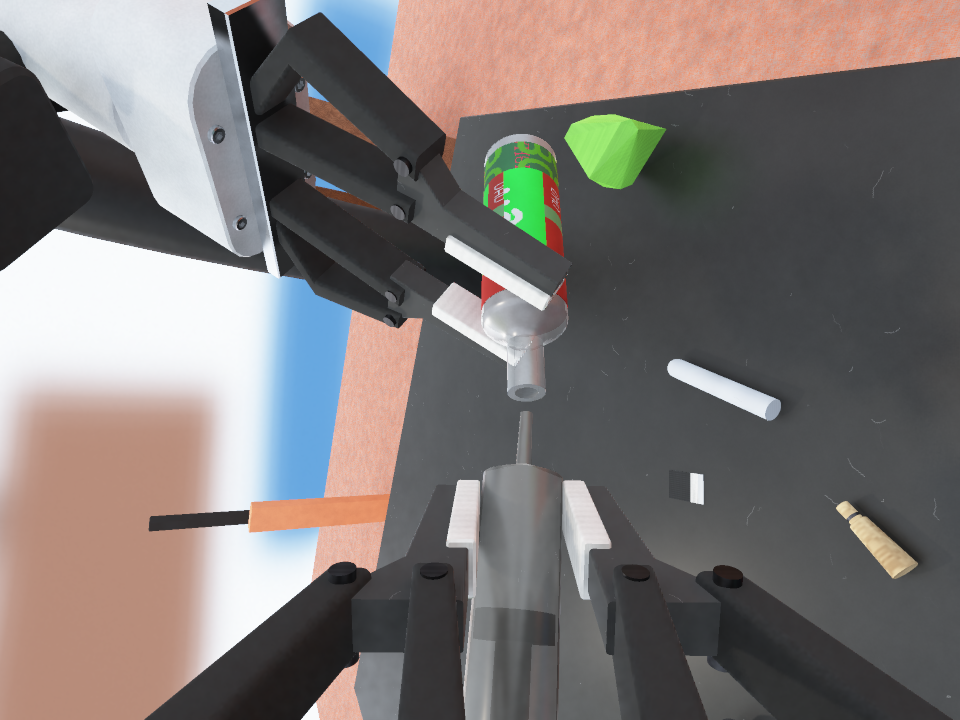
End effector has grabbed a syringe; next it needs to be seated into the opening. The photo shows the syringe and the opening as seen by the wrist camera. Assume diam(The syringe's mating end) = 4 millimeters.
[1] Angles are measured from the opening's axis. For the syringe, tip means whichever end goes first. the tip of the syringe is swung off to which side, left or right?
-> right
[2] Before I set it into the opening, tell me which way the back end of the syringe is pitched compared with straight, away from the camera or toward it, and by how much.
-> Away from the camera by 2°
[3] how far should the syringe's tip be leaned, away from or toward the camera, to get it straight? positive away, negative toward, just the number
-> +2°
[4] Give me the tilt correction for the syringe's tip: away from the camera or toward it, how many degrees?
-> Away from the camera, 2°
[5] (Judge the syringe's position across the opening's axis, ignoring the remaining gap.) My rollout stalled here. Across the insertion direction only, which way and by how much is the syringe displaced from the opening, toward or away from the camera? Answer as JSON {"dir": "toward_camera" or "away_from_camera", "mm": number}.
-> {"dir": "away_from_camera", "mm": 1.5}
